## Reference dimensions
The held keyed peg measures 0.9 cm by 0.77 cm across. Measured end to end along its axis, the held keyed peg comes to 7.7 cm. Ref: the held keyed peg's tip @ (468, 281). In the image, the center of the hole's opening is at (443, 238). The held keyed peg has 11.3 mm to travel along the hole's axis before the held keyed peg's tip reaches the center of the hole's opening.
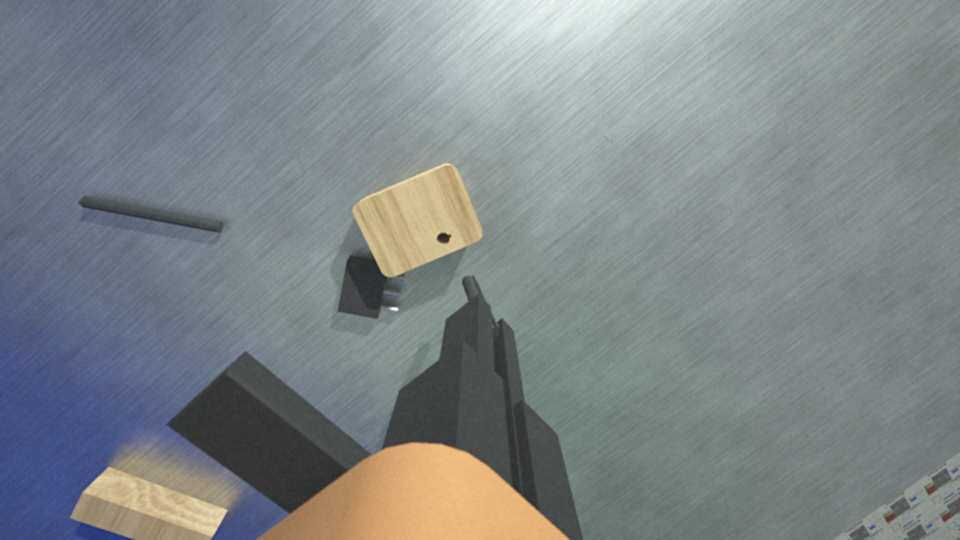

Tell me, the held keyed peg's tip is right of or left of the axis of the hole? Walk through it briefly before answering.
Tip at (468, 281), hole at (443, 238)
Gap along the axis ≈ 11.3 mm
Pushed straight in, it lands at (466, 276)
Its miss has a component of 22.8 px right
Scale that way ≈ 1.62 px/mm
Offset = 22.8 / 1.62 = 14.1 mm
So: right
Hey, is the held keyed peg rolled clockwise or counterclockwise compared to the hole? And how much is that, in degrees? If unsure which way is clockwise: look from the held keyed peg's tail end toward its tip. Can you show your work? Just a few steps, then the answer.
Across its tip, its midline runs from (462, 286) to (473, 276)
Matched to the hole, that would run from (461, 284) to (475, 278)
So it's rolled about 19° counterclockwise
So: 19° counterclockwise
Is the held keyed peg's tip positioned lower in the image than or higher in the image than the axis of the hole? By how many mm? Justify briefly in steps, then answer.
Tip at (468, 281), hole at (443, 238)
Gap along the axis ≈ 11.3 mm
Pushed straight in, it lands at (466, 276)
Its miss has a component of 38.1 px down in the image
Scale that way ≈ 1.57 px/mm
Offset = 38.1 / 1.57 = 24.3 mm
So: 24.3 mm lower
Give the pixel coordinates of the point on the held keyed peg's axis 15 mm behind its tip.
(471, 289)
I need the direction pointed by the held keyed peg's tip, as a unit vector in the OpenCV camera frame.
[-0.14, -0.27, 0.95]
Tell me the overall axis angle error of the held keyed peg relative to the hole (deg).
2
